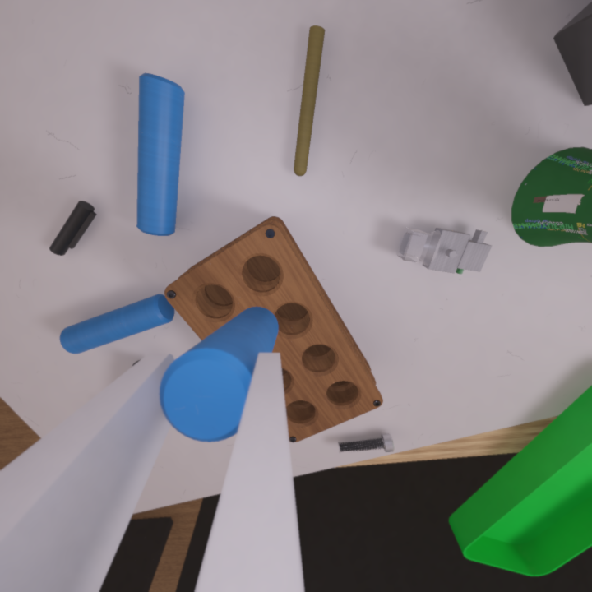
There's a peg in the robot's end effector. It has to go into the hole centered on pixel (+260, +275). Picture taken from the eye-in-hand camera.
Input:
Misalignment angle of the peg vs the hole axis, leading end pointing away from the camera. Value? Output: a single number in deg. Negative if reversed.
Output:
17
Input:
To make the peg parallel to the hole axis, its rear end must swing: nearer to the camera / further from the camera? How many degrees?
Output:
17° further
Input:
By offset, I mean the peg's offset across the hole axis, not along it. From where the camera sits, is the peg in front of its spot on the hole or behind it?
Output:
behind
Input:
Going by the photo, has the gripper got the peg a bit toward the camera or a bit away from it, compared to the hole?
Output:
A bit away from the camera, 18 mm.
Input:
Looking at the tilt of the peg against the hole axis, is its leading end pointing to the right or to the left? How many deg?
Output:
6° right
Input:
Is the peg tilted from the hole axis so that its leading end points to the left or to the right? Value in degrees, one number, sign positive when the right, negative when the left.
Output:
6
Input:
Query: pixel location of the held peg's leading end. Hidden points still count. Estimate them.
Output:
(257, 327)
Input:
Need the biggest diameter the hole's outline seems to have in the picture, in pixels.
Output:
40
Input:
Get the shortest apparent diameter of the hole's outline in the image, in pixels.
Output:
37
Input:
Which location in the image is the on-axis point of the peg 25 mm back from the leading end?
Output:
(249, 338)
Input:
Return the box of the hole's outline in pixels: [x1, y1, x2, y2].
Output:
[241, 256, 280, 293]
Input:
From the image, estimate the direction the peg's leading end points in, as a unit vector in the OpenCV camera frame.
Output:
[0.00, -0.08, 1.00]
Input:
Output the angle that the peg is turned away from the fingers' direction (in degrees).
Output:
19
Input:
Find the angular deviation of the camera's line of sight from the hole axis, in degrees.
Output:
20
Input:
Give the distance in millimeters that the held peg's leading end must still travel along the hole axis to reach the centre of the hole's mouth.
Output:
28 mm
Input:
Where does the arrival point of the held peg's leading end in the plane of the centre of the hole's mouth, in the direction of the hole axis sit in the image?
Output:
(263, 305)
